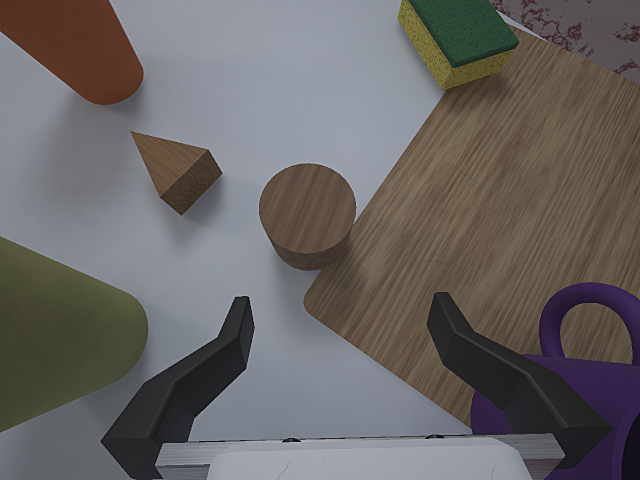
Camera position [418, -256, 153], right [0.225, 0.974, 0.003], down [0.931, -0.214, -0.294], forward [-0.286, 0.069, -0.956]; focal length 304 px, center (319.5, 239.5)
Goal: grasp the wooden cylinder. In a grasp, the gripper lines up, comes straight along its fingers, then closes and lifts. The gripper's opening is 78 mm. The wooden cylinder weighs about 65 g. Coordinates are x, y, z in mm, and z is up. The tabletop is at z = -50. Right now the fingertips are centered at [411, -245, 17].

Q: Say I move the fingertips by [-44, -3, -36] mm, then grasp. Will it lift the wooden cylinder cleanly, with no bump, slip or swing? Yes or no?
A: Yes
